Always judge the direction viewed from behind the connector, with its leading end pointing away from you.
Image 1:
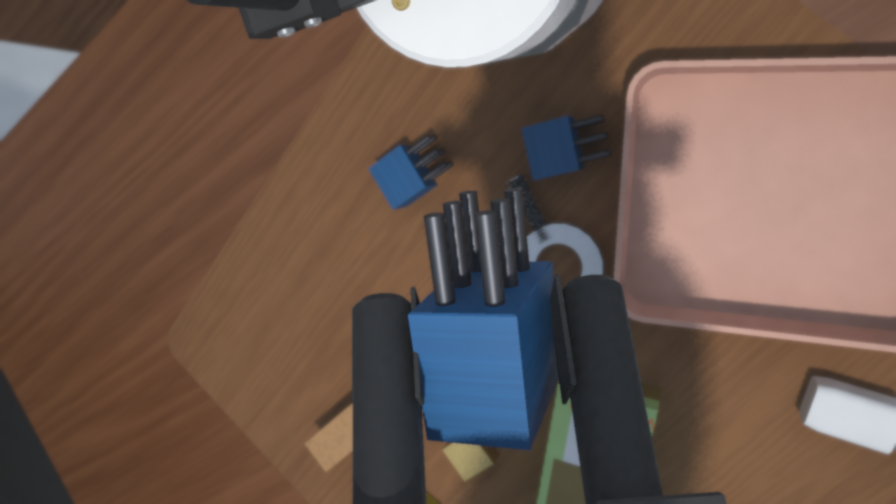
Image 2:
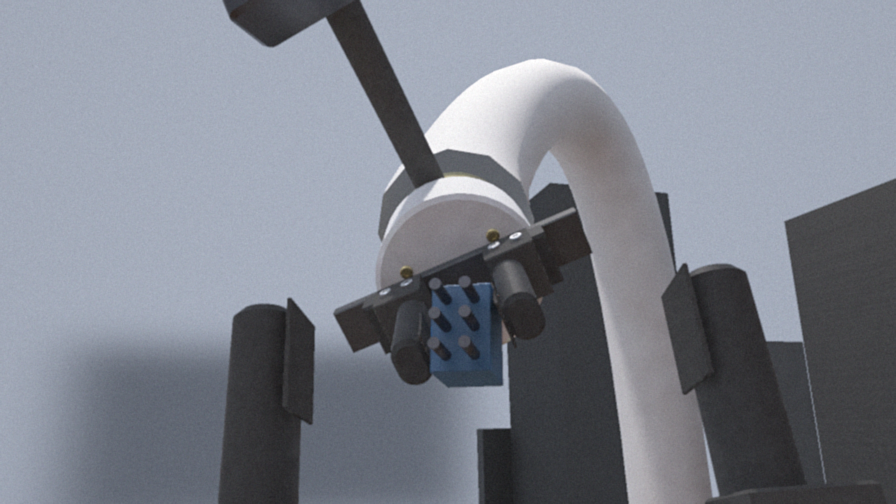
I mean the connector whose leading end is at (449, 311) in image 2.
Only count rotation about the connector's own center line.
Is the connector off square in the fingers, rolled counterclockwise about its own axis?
yes
